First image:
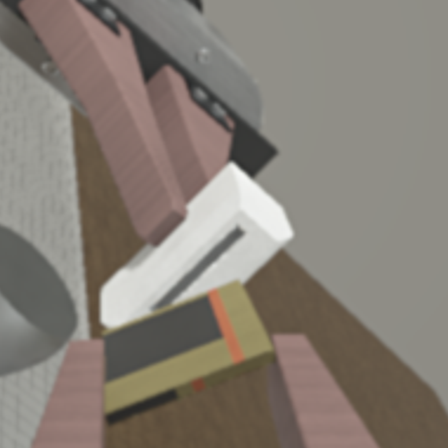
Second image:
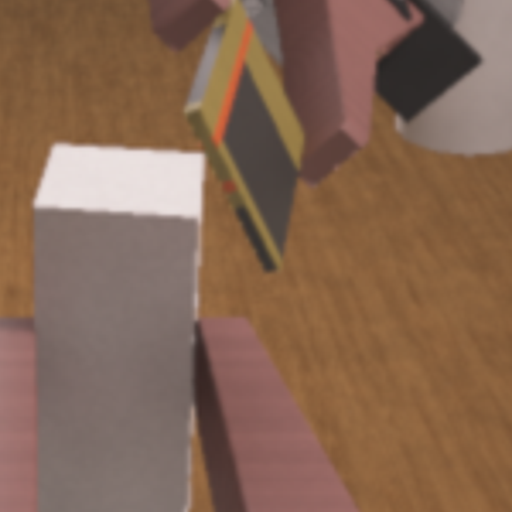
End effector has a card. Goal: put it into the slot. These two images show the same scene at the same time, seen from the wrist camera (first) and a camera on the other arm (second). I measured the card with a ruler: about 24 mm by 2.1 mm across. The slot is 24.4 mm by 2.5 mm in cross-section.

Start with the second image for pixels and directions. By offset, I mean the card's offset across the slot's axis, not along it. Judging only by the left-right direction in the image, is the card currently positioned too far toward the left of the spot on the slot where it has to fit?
No
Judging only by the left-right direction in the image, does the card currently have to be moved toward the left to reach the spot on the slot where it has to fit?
Yes
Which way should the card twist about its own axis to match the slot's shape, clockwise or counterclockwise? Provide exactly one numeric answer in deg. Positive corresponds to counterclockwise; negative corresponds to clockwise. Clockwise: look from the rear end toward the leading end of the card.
26
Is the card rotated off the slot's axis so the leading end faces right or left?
Left
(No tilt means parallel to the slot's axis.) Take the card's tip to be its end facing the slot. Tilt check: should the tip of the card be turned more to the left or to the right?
right
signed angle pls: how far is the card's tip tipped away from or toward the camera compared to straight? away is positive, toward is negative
+9°
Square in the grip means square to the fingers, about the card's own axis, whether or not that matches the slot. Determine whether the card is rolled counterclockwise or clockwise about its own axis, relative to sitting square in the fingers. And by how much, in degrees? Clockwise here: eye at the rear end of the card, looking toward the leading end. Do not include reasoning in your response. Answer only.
Counterclockwise, 20 degrees
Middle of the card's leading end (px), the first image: (173, 310)
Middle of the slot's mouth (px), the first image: (197, 272)
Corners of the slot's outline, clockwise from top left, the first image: (149, 310), (237, 225), (246, 233), (158, 317)
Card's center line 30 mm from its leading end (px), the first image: (189, 381)
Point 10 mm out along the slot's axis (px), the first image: (201, 297)
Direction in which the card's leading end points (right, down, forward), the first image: [-0.03, -0.08, 1.00]
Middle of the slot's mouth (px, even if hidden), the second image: (144, 297)
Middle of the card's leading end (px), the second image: (232, 193)
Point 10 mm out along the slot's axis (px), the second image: (150, 251)
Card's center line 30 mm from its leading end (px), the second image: (263, 75)
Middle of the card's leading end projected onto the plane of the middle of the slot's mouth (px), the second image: (229, 302)
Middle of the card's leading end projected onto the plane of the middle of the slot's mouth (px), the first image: (164, 243)
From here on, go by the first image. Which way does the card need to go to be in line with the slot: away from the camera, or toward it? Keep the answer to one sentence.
It needs to go away from the camera.
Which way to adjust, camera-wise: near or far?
Far.
